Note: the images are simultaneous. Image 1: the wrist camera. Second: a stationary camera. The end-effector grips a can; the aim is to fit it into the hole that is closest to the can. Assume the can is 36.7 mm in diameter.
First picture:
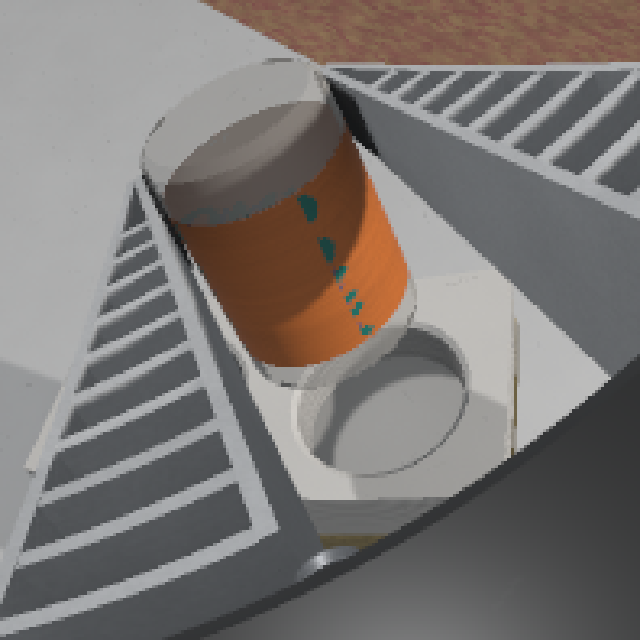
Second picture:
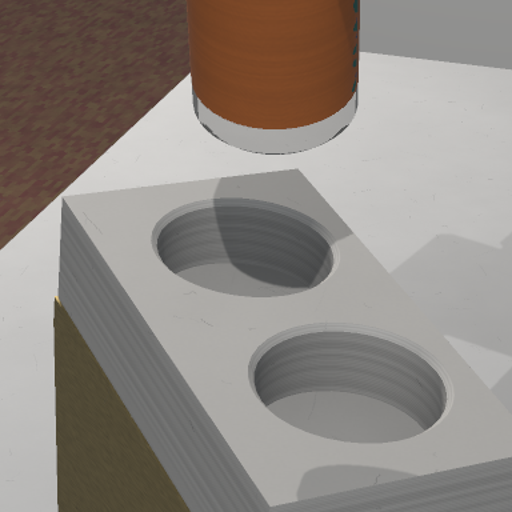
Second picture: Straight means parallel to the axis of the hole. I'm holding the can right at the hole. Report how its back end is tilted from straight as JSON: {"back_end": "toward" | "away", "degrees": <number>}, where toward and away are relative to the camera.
{"back_end": "toward", "degrees": 12.6}
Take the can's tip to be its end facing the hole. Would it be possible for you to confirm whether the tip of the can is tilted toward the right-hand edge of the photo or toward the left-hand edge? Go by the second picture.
It is tilted toward the right-hand edge.
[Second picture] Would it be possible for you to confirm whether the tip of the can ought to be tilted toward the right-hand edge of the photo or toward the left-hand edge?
It ought to be tilted toward the left-hand edge.
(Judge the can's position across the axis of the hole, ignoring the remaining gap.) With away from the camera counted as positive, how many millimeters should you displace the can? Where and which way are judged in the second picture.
2 mm
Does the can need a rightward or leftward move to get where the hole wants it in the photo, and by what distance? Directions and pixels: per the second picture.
Leftward, 3 mm
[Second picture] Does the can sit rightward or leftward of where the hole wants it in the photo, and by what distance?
Rightward, 3 mm
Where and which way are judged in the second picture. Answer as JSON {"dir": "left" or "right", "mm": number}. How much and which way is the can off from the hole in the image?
{"dir": "right", "mm": 3}
